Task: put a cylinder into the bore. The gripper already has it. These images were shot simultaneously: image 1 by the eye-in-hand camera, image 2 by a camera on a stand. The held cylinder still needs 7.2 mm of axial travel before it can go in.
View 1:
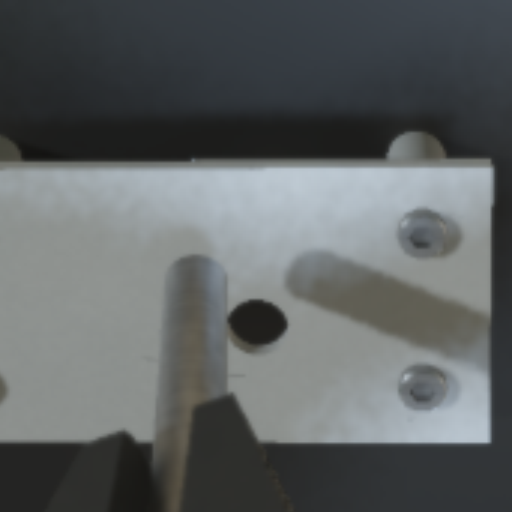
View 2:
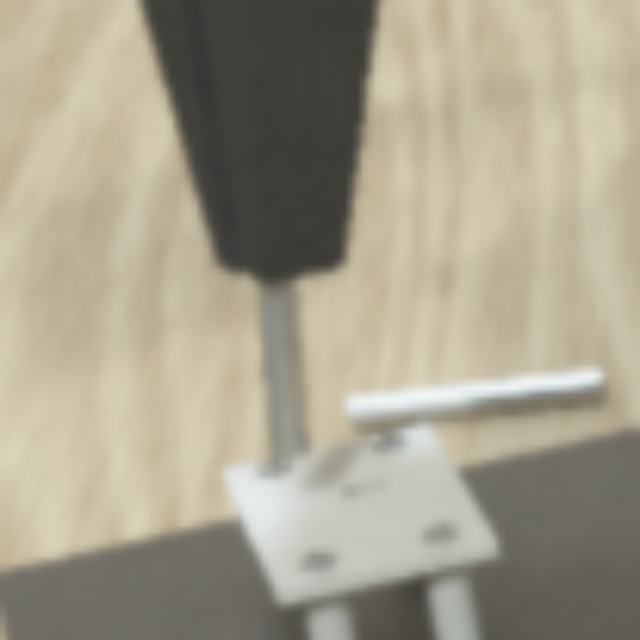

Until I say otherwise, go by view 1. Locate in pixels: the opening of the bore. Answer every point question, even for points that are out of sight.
(257, 327)

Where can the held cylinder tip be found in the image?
(196, 281)

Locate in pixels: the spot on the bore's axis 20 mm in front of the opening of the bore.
(240, 464)

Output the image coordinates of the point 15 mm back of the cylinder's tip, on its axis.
(191, 407)

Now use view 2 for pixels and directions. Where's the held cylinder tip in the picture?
(288, 453)

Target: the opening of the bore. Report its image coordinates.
(363, 488)

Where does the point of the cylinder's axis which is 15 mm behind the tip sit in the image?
(280, 325)

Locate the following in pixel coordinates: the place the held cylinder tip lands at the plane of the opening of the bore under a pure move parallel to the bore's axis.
(301, 513)

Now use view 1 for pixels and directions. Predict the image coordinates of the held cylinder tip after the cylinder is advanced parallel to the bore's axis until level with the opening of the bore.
(204, 240)

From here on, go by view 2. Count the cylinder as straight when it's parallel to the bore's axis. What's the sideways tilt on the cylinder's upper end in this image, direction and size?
Right, 8°

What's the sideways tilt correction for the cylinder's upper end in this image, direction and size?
Left, 8°

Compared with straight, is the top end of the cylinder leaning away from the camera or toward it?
Away

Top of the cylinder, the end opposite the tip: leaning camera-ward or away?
Away

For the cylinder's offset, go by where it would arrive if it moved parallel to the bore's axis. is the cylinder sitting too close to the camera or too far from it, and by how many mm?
too close to the camera, 4.6 mm

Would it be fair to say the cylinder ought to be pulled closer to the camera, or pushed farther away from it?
pushed
